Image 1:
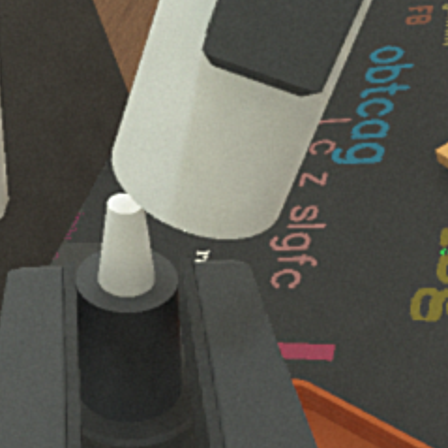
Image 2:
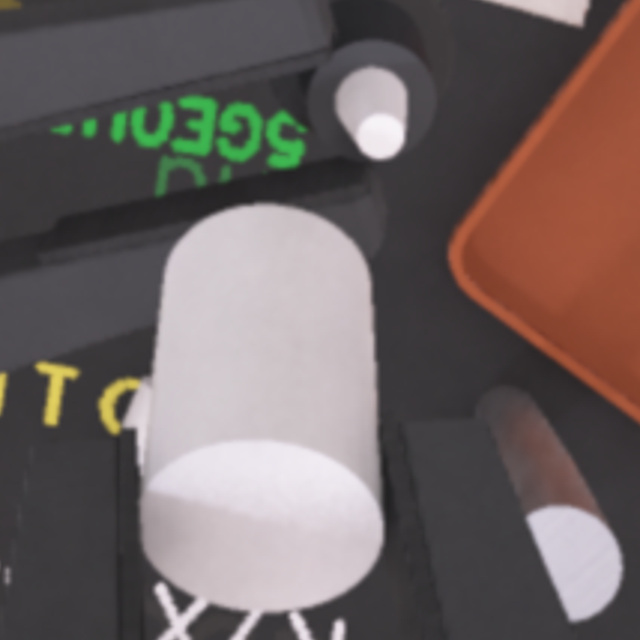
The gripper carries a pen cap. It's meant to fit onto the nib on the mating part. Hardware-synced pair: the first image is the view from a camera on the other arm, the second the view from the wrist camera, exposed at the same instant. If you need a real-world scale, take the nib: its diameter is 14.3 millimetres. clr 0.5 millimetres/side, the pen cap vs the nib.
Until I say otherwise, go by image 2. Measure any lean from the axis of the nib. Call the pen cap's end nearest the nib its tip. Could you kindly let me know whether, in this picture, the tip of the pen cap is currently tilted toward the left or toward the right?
The tip is tilted toward the right.

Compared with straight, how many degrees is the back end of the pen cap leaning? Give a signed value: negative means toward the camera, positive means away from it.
+16°

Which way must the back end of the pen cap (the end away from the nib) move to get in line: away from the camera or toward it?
Toward it

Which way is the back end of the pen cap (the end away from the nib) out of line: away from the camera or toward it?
Away from the camera

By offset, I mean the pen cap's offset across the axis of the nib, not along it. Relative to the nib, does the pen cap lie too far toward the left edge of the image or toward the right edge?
It lies too far toward the left edge.

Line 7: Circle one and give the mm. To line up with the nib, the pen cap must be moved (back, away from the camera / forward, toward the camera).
Forward, toward the camera, 8.4 mm
